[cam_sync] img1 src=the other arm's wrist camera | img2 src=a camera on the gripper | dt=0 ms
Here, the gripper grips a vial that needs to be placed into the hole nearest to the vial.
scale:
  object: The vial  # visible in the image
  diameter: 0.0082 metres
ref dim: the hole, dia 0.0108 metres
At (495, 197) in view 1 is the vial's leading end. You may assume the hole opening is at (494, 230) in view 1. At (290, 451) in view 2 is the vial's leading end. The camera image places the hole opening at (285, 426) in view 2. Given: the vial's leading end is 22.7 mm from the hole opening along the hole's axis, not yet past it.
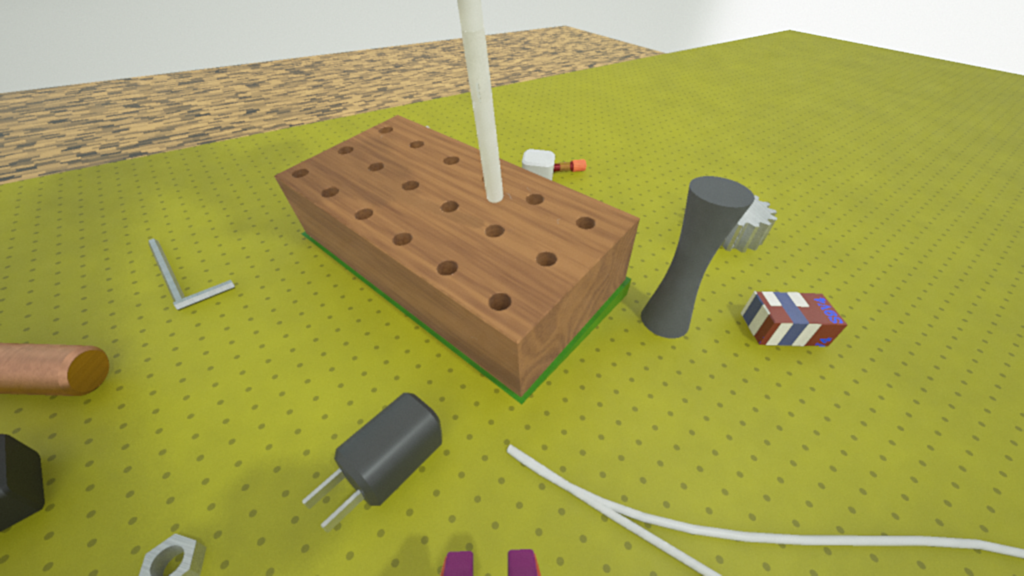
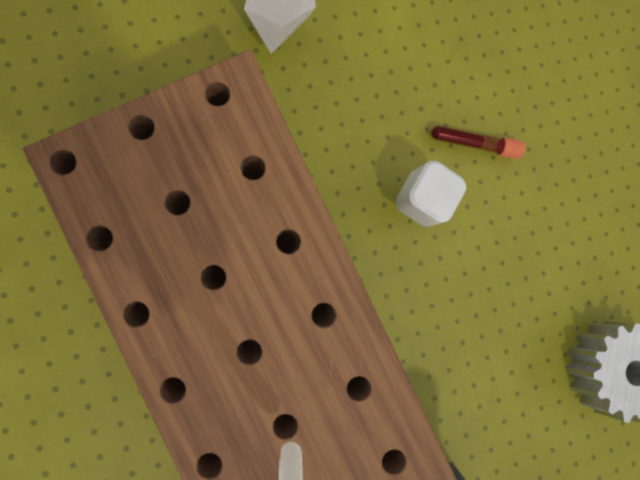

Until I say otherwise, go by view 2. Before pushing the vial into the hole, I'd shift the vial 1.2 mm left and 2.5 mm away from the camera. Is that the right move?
Not yet. That move goes the wrong way. Swing the vial's back end 2.4° right, pivoting on its leading end. Shift the vial 1.2 mm left and 2.5 mm toward the camera. Then guide it straight in.
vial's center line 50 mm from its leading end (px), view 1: (482, 98)
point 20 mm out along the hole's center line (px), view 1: (491, 200)
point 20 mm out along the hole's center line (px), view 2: (286, 443)
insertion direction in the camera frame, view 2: [-0.09, 0.04, 1.00]
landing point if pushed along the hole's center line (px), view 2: (288, 432)
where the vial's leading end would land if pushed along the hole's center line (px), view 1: (498, 232)
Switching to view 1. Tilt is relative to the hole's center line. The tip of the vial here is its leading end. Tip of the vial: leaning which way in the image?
Right
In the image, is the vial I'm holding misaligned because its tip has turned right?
Yes
